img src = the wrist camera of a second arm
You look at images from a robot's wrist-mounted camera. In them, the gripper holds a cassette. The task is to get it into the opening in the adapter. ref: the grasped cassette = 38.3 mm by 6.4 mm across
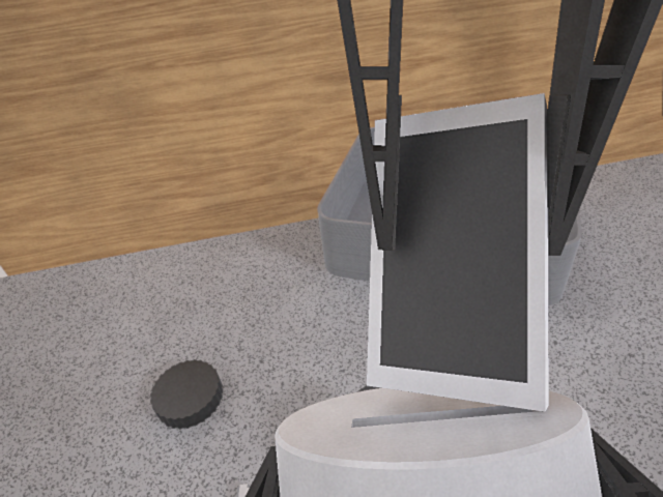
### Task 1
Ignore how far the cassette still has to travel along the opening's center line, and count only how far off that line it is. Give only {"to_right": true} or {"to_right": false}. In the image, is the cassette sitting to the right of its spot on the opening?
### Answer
{"to_right": true}

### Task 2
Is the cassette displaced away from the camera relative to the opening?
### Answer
Yes

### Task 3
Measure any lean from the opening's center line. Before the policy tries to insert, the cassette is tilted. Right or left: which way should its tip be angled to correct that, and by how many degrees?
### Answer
Right, 8 degrees

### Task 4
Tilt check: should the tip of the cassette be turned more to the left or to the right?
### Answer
right

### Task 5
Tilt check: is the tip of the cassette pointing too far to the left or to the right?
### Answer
left
